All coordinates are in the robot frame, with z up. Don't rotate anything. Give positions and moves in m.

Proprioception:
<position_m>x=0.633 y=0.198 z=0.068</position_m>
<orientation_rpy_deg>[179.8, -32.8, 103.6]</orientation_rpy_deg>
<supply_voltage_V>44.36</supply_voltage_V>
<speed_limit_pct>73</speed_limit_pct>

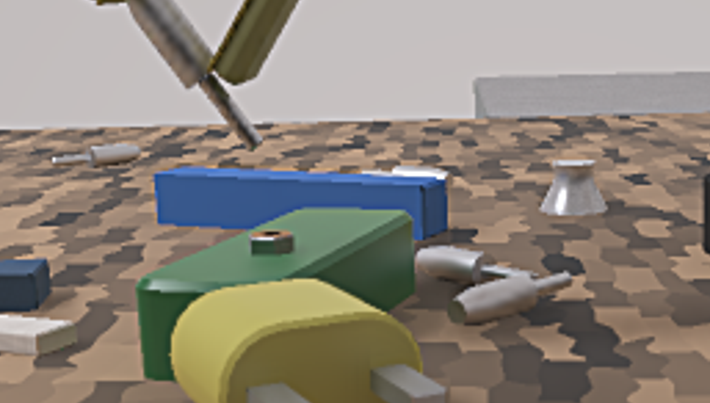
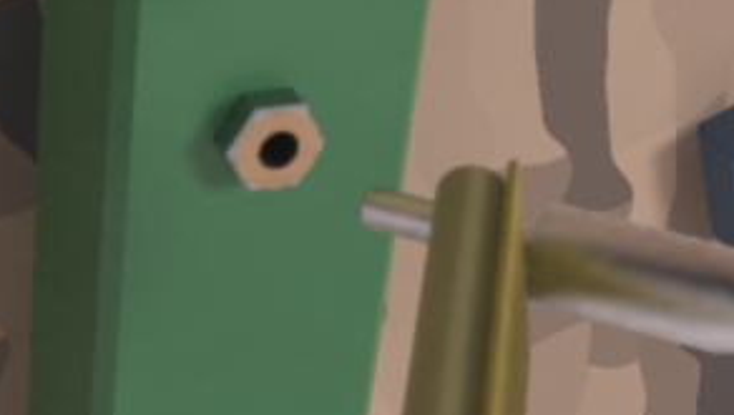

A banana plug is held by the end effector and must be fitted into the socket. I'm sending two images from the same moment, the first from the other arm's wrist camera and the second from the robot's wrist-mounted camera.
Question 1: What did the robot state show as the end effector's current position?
x=0.633 y=0.198 z=0.068

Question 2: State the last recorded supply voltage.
44.36 V
